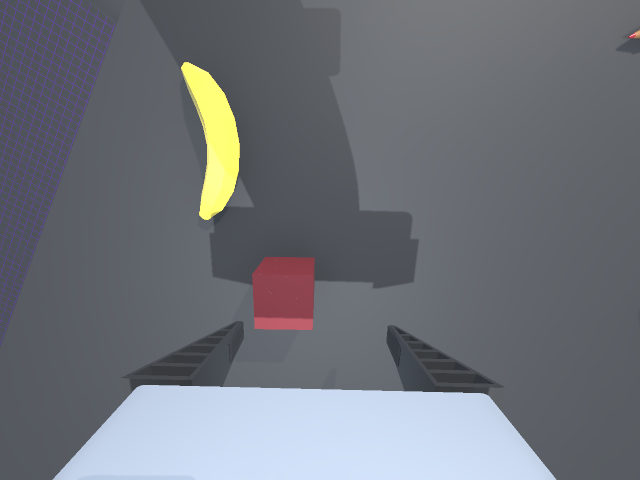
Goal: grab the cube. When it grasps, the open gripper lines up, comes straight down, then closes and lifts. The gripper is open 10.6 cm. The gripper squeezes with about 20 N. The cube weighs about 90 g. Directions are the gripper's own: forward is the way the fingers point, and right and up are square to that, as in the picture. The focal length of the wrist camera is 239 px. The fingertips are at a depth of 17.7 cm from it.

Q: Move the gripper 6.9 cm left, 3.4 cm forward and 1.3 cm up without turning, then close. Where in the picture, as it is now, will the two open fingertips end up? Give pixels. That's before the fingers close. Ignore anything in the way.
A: [174, 291] and [297, 294]

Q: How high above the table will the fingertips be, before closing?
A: 2.6 cm

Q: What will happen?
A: A finger hits the cube on the way in.

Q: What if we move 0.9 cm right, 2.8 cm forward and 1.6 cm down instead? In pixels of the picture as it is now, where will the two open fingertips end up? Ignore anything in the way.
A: [264, 327] and [386, 330]

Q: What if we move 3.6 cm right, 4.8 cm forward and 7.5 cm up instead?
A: [298, 221] and [420, 224]
